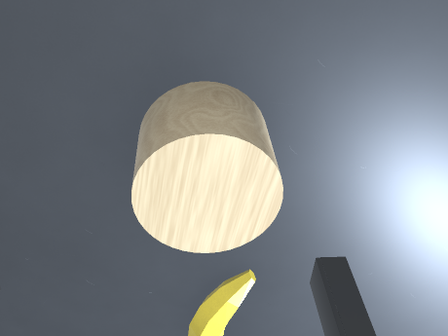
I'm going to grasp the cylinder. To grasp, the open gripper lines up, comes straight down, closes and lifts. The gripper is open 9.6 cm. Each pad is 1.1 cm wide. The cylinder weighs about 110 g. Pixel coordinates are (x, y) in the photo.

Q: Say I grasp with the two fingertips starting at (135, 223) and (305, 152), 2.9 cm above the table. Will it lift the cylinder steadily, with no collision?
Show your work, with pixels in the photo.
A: Way in: clear.
The fingers overlap it by 2.2 cm from their tips.
Width at the pads: 6.7 cm
Once gripped, the pads press on it about 10° from head-on.
Weight: about 110 g
Center of mass: (204, 168), 1.2 cm horizontally from the middle of where it's gripped
The pads can hold that.
Answer: Yes.
